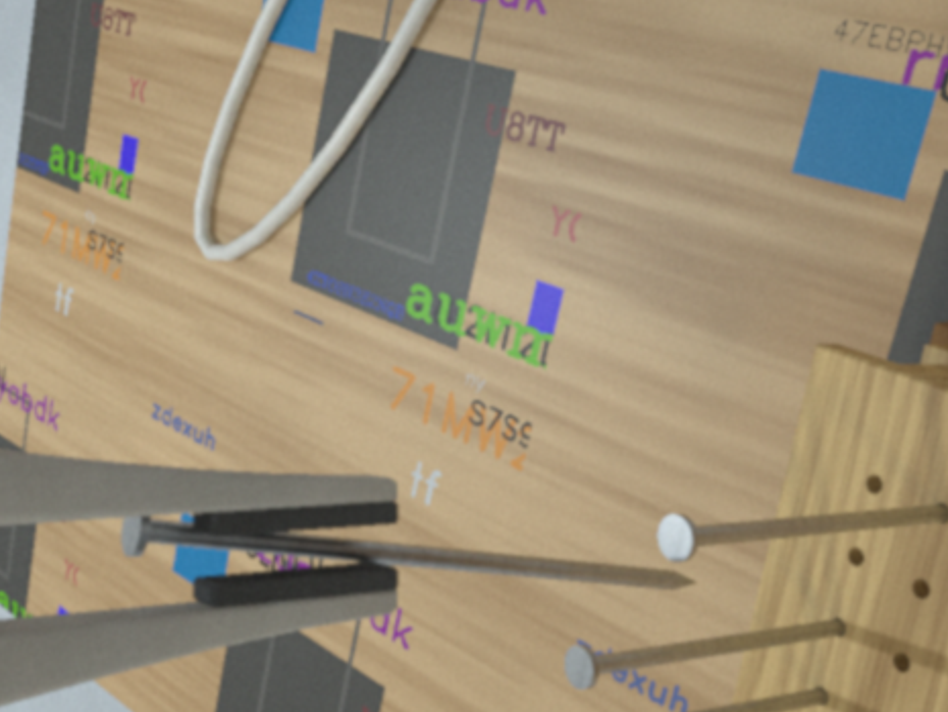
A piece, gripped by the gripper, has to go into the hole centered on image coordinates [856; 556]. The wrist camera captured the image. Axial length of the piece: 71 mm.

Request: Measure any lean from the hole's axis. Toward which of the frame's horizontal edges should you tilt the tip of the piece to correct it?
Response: Toward the top edge
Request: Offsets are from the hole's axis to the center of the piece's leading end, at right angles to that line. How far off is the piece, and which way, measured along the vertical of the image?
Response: 0.8 mm toward the bottom
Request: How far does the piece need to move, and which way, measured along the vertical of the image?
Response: 0.8 mm toward the top
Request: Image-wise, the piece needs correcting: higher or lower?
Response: Higher
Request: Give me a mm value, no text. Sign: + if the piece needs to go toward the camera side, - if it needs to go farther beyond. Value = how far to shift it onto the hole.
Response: -3.9
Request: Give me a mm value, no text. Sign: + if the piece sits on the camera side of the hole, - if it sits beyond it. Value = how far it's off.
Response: 3.9
